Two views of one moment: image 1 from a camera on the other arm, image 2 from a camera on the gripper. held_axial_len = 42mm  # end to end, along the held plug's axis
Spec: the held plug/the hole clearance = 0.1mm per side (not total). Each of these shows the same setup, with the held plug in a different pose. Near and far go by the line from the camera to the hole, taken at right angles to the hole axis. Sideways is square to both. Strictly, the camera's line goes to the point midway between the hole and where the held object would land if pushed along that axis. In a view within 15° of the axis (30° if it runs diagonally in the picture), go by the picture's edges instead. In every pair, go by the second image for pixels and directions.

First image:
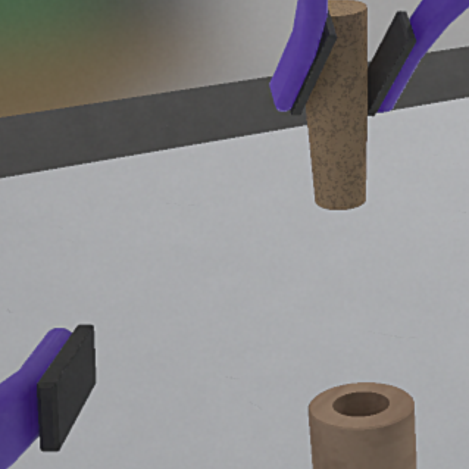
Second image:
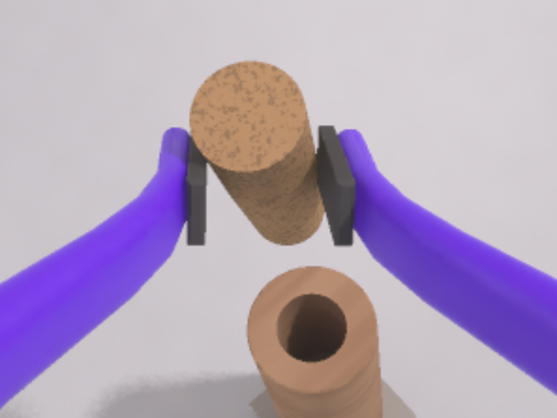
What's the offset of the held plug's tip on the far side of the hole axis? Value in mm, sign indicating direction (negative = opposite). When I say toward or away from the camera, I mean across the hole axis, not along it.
4

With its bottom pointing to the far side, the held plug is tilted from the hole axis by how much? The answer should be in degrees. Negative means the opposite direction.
7
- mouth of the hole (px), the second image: (311, 327)
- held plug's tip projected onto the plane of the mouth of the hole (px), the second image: (309, 305)
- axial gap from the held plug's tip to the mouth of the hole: 48 mm

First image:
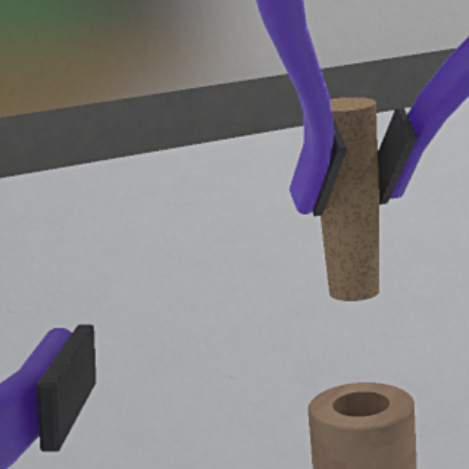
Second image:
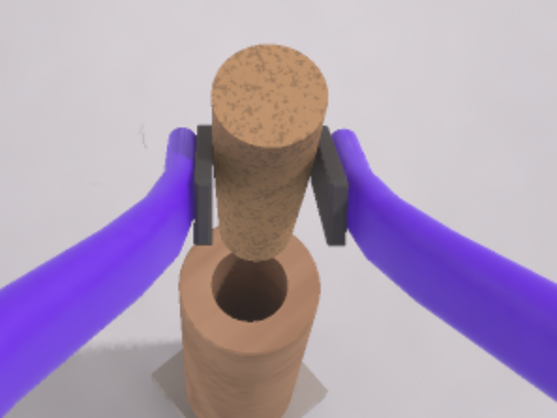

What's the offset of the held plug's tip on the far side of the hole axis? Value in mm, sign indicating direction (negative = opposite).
0

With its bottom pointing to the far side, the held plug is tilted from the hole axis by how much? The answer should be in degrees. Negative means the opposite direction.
0
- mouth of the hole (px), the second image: (249, 284)
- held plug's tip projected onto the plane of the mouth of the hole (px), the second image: (249, 284)
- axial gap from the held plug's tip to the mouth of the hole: 27 mm

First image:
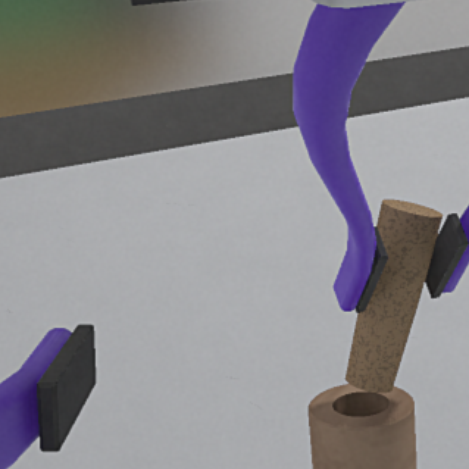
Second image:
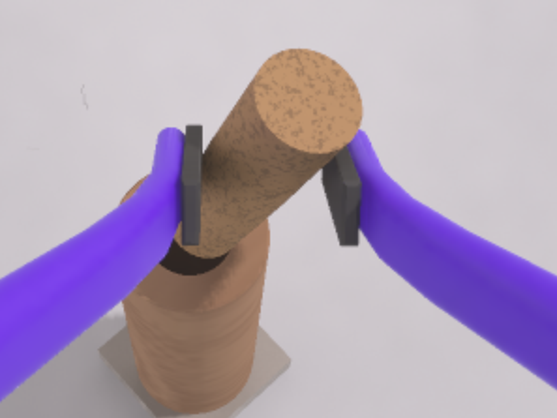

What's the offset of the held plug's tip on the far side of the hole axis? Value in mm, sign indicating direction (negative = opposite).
0

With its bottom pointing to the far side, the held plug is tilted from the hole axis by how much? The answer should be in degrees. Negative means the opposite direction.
1
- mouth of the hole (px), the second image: (190, 234)
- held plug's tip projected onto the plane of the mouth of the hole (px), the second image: (204, 233)
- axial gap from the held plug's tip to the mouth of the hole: 5 mm

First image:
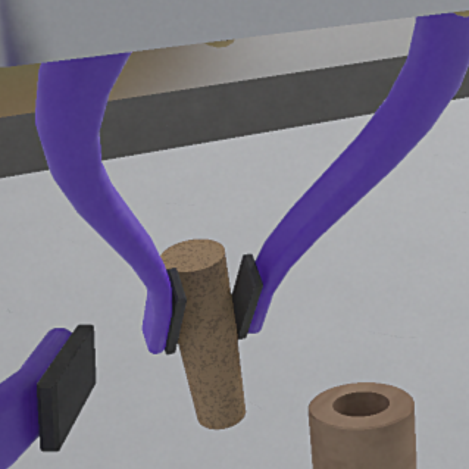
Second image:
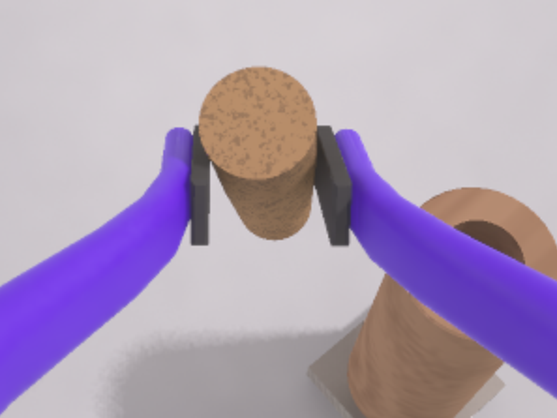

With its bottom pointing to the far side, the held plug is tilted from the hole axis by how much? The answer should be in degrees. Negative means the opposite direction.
11
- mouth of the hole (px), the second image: (480, 261)
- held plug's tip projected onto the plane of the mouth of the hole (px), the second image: (274, 207)
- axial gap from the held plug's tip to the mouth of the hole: 1 mm
